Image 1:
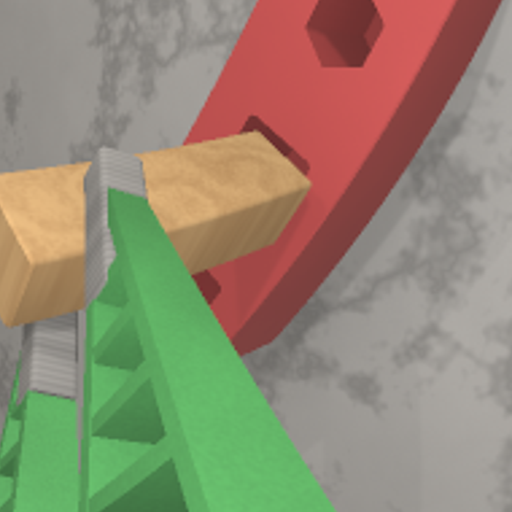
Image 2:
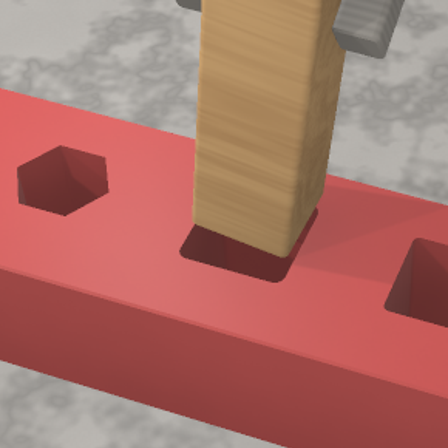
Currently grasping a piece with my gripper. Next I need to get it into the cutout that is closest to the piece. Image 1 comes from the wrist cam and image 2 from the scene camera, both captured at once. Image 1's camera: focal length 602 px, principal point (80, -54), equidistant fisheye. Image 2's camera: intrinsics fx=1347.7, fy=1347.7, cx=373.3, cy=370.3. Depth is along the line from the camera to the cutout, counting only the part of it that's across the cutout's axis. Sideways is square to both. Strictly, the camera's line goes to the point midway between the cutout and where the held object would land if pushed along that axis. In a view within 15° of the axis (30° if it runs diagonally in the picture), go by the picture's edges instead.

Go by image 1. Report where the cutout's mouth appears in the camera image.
(258, 174)
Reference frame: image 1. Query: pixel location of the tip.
(266, 187)
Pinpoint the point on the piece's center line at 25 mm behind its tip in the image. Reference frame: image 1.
(202, 206)
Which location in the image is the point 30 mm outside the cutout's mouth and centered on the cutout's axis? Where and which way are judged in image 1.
(188, 184)
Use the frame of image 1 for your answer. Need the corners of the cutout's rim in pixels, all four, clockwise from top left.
(251, 111), (312, 166), (265, 236), (211, 180)
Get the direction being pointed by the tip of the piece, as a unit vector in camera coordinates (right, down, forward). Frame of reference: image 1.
[0.85, 0.06, 0.53]
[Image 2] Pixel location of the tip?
(258, 207)
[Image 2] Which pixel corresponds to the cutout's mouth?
(249, 231)
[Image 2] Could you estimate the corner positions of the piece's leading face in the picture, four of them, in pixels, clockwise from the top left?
(234, 159), (321, 192), (284, 258), (193, 222)
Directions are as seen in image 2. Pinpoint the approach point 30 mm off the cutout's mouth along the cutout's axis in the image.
(242, 137)
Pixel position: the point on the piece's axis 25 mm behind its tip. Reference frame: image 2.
(266, 133)
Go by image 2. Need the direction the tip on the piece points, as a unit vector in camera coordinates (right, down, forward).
[-0.14, 0.57, 0.81]
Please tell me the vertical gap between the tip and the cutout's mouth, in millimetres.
2.6
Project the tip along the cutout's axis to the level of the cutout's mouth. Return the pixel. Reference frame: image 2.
(259, 215)
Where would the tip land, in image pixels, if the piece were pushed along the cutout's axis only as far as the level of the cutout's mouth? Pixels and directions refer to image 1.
(271, 186)
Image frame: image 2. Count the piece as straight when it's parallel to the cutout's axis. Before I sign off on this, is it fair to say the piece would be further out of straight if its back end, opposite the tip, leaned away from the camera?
No
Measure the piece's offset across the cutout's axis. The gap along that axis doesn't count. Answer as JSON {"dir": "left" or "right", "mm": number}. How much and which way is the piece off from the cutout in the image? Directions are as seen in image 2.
{"dir": "right", "mm": 2.5}
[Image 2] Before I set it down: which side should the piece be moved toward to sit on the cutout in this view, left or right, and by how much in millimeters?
Left, 2.5 millimeters
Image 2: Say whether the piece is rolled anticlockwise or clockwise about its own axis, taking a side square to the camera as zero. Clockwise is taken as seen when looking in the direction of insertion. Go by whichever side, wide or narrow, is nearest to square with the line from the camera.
clockwise
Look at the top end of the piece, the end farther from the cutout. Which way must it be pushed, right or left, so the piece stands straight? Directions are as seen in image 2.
Left
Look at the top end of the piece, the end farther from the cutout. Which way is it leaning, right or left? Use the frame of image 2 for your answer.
Right
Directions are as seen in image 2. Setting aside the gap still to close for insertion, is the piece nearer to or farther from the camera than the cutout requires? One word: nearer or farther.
farther
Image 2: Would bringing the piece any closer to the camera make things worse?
No
